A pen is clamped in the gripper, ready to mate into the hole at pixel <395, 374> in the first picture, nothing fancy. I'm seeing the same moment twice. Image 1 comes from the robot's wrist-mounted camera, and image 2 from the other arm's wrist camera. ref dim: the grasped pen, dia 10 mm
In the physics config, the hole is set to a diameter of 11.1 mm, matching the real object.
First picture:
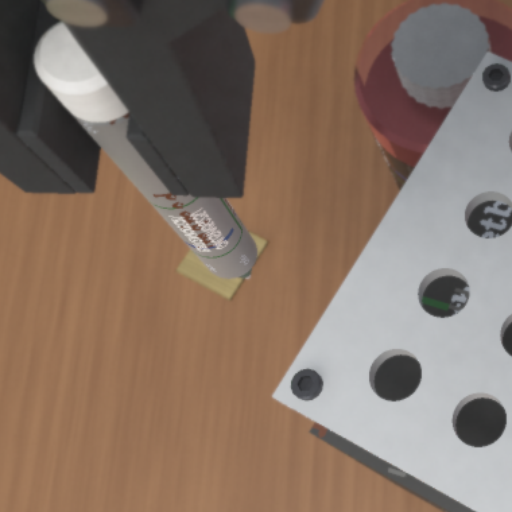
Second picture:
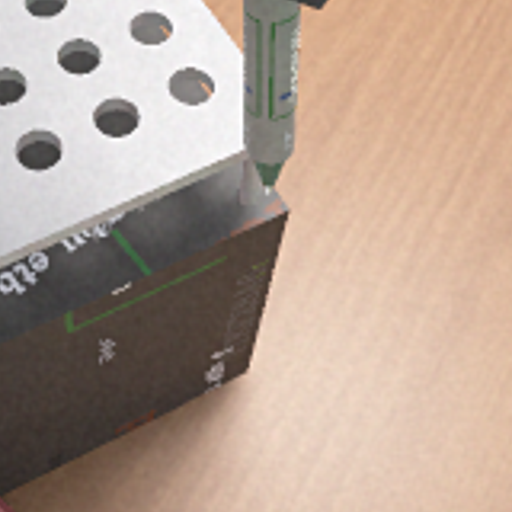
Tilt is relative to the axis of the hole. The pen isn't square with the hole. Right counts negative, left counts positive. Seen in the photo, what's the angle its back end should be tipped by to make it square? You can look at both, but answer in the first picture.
8.1°

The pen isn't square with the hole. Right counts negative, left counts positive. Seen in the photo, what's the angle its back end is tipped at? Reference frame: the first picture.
-8.1°
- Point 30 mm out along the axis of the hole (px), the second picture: (199, 4)
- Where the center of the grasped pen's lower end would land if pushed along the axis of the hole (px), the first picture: (261, 288)
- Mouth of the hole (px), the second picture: (191, 86)
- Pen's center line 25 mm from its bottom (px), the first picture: (218, 238)
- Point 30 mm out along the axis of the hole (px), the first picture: (360, 335)
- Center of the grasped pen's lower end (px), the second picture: (268, 192)

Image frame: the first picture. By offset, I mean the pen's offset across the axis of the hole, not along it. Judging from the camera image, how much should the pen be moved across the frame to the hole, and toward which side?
30.0 mm toward the right

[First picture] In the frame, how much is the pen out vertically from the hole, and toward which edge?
19.4 mm, toward the top edge

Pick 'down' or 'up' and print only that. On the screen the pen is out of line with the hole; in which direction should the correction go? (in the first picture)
down
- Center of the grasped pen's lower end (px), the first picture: (248, 276)
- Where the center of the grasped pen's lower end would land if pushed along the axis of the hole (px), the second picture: (264, 211)
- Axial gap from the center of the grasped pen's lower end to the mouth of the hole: 8.0 mm

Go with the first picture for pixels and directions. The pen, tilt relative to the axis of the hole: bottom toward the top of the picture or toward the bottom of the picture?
Up
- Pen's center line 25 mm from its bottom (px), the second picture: (269, 113)
